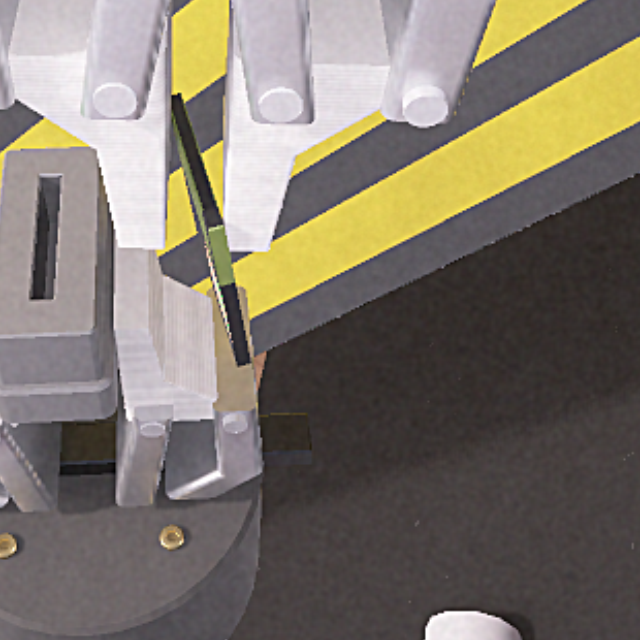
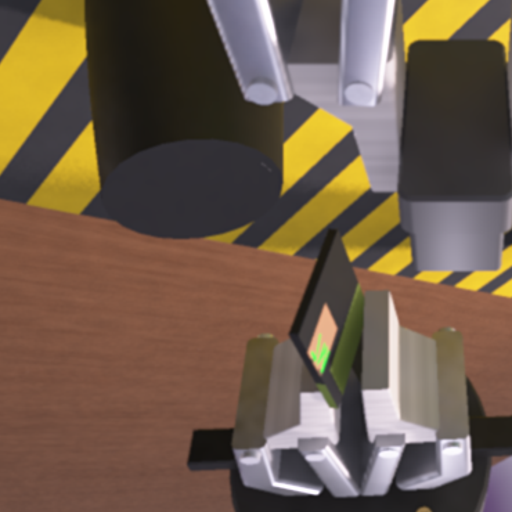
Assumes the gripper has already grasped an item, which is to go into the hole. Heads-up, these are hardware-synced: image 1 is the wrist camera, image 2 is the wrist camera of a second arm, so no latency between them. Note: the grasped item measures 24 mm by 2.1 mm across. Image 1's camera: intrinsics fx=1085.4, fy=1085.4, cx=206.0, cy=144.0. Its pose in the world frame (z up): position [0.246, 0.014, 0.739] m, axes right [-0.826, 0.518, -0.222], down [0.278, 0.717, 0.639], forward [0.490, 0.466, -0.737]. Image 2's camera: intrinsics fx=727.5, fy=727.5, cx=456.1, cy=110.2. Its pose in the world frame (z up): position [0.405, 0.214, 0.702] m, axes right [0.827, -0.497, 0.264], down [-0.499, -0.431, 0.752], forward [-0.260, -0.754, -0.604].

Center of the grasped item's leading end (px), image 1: (223, 298)
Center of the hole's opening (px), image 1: (46, 233)
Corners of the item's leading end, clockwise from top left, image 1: (198, 238), (211, 235), (251, 364), (237, 368)
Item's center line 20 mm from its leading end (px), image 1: (205, 215)
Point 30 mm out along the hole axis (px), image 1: (21, 102)
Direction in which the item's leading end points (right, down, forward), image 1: [0.13, 0.66, 0.74]
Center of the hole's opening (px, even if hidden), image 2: (456, 191)
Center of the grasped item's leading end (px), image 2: (314, 278)
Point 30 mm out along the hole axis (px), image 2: (456, 271)
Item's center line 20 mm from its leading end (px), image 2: (337, 329)
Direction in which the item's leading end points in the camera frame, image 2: [-0.12, -0.71, -0.69]
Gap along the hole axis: 4.9 mm
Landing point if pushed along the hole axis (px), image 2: (310, 264)
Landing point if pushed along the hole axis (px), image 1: (223, 316)
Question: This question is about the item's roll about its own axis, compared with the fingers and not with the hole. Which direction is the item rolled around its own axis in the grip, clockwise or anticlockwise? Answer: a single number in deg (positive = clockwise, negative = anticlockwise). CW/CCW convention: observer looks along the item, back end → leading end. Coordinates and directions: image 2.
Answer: -14.5
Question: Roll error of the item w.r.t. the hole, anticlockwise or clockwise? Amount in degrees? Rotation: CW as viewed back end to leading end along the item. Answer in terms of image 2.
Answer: 11.0 deg anticlockwise
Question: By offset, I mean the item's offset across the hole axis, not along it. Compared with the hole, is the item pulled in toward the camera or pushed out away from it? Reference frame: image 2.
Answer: Pulled in
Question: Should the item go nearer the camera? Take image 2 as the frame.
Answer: No
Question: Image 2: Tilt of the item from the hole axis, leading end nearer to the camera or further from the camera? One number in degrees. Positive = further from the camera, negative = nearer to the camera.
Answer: 1.7
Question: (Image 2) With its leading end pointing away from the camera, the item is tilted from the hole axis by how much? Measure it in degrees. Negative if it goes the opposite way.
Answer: 1.7
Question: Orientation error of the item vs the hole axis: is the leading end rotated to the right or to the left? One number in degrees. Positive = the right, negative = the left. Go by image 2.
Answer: -6.6
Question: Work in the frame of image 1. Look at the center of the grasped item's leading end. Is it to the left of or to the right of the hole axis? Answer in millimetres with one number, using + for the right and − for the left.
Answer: 26.1
